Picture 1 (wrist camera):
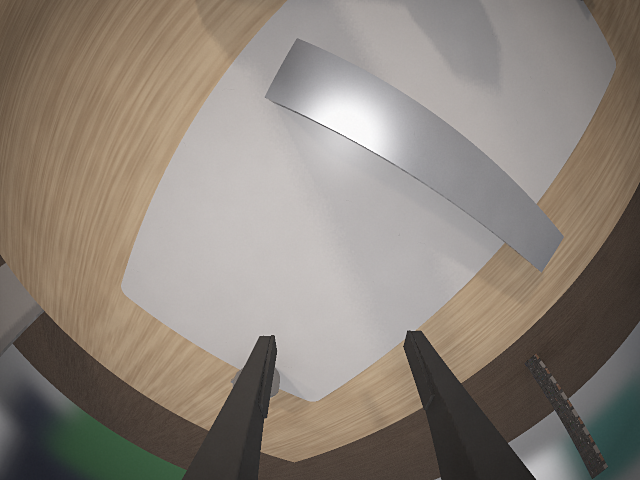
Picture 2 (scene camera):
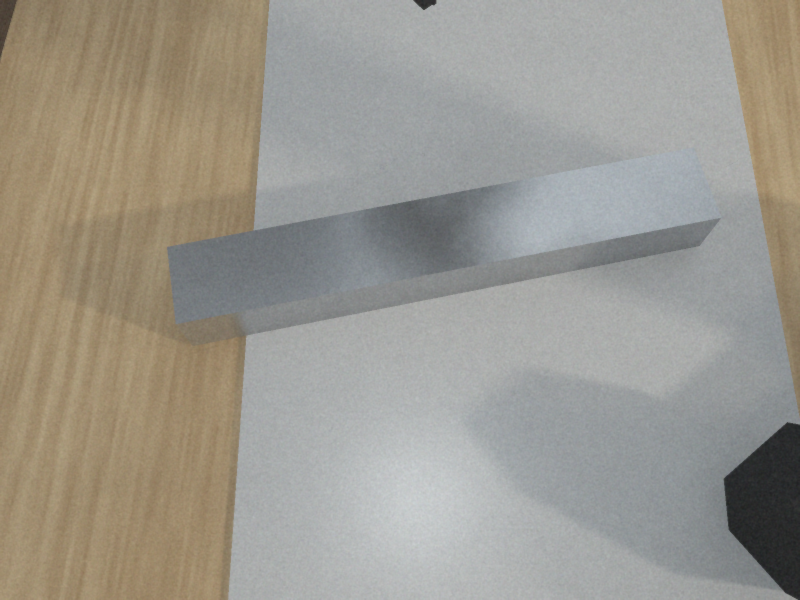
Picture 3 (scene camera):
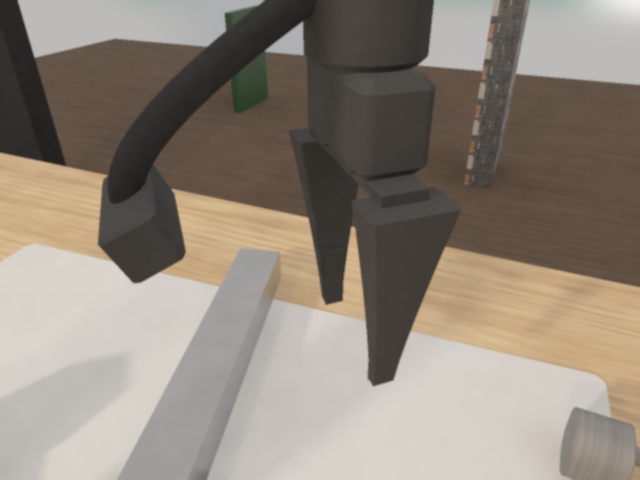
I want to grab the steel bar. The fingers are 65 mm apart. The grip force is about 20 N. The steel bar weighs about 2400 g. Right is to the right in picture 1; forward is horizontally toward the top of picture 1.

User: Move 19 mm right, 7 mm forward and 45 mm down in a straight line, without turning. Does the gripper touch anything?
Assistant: No
